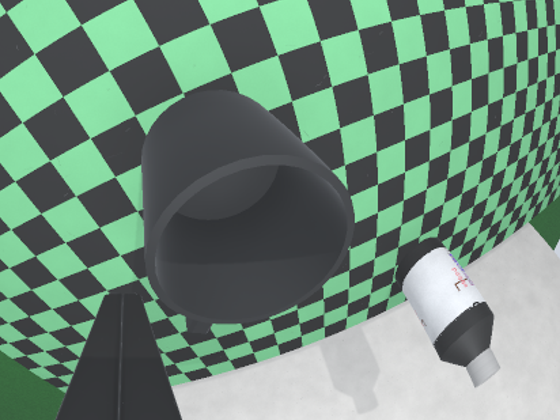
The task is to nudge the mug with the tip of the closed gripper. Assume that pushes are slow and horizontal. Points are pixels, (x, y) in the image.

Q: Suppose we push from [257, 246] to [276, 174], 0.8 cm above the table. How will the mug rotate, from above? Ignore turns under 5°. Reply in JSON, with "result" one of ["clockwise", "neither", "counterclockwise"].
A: {"result": "counterclockwise"}
